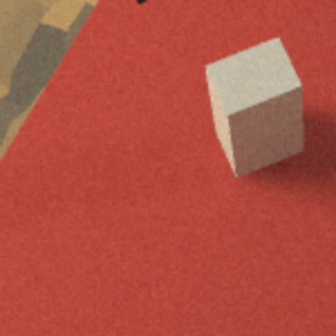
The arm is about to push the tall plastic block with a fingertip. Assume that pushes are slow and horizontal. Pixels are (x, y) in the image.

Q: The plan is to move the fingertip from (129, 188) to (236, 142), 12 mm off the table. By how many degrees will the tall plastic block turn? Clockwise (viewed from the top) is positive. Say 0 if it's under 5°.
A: 0
